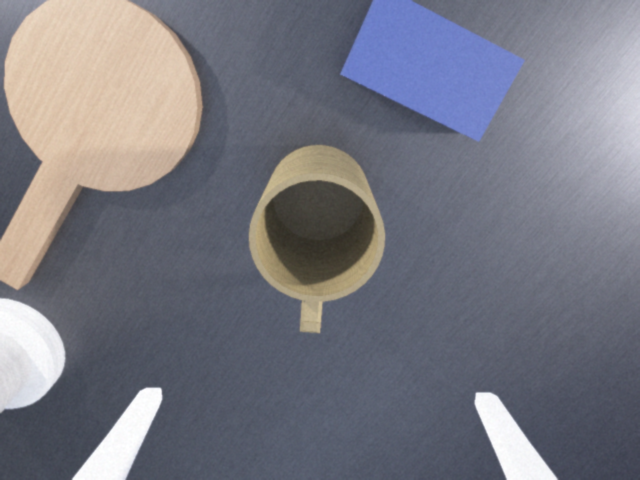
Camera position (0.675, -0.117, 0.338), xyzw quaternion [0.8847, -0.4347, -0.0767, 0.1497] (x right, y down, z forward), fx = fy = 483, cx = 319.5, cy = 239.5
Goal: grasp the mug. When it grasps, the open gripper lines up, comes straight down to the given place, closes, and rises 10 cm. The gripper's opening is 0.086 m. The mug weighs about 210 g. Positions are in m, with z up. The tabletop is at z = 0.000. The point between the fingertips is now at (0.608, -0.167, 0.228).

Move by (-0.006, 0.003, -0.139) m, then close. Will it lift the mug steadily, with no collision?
Yes

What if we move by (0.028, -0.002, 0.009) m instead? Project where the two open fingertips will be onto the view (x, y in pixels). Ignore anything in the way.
(216, 345) and (573, 350)

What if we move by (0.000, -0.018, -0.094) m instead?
(258, 286) and (444, 288)
